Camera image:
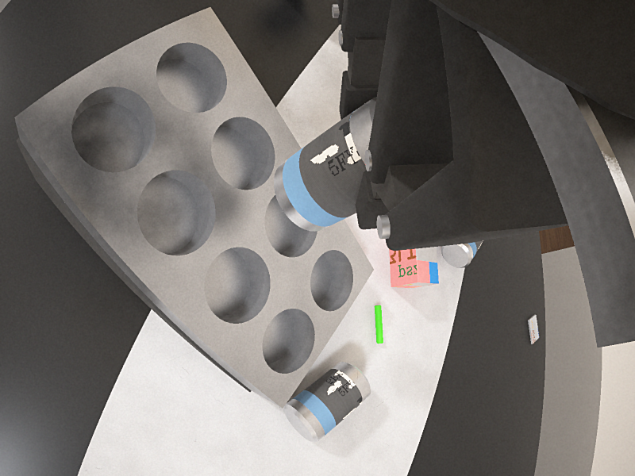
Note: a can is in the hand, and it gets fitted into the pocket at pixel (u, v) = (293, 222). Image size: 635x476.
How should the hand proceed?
Tilt the can's tail end 18 deg down in the image and 4 deg closer to the camera, pivoting on its leading end. Move the can 11 mm down in the image and 20 mm farther from the camera. Then slide it straight in.
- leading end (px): (301, 196)
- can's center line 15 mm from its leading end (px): (329, 179)
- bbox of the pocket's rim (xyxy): [264, 188, 317, 257]
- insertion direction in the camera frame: [-0.69, 0.01, 0.72]
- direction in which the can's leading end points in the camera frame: [-0.68, 0.32, 0.66]
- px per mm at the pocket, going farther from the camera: 1.6
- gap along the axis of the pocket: 31 mm
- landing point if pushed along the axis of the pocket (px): (255, 203)
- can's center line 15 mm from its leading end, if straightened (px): (330, 192)
